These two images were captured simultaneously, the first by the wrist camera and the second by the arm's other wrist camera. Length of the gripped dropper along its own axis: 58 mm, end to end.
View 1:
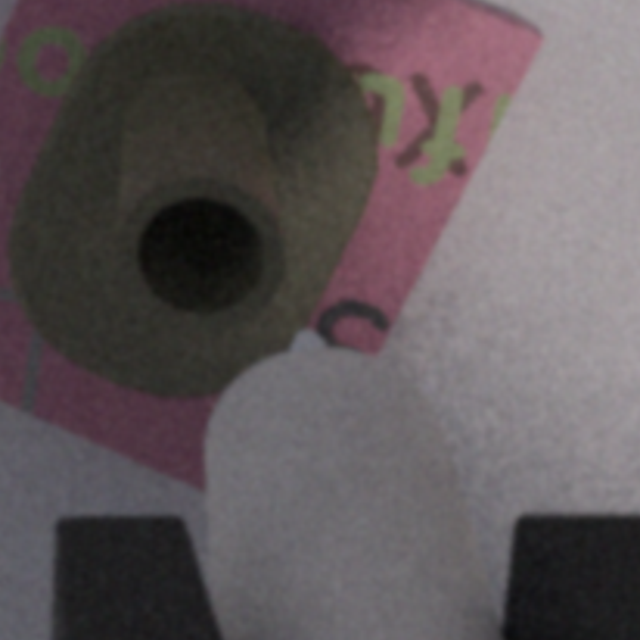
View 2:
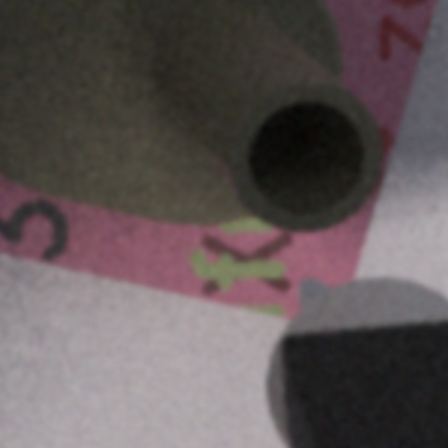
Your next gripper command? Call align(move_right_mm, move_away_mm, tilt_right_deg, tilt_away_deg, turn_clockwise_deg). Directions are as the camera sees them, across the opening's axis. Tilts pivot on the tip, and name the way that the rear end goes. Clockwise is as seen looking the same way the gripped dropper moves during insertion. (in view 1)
align(-6.6, -3.7, 0, -1, 0)
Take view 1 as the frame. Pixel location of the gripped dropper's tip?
(307, 341)
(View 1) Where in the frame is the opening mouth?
(200, 256)
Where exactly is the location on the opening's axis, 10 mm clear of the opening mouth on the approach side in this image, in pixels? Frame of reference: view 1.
(203, 308)
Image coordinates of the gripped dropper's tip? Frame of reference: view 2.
(309, 288)
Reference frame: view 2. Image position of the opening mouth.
(306, 158)
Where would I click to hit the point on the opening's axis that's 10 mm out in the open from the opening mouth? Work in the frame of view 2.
(344, 199)
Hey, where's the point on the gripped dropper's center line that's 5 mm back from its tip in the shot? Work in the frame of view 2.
(327, 313)
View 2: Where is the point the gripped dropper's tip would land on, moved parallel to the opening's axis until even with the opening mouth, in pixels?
(280, 251)
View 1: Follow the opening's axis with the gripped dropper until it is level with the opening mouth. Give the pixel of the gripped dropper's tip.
(299, 297)
